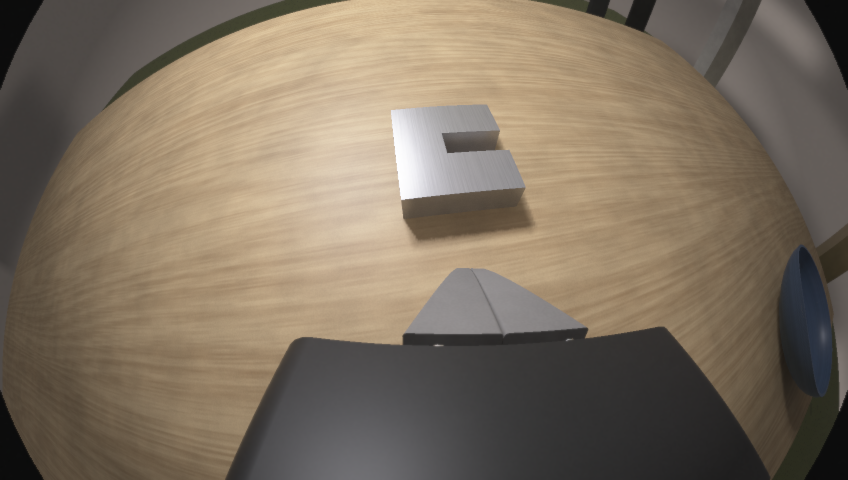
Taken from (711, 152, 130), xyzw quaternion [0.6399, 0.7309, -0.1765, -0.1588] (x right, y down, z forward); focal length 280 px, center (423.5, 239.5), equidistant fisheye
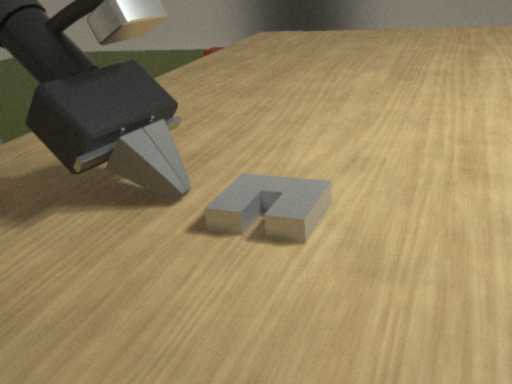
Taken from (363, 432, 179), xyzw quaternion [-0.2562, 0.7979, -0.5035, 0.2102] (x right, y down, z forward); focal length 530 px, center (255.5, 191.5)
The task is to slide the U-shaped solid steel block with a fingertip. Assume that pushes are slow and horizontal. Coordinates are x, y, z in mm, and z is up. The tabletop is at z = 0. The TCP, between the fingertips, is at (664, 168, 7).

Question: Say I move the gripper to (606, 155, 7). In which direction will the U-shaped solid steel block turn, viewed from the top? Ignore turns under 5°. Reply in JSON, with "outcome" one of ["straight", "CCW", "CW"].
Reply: {"outcome": "straight"}
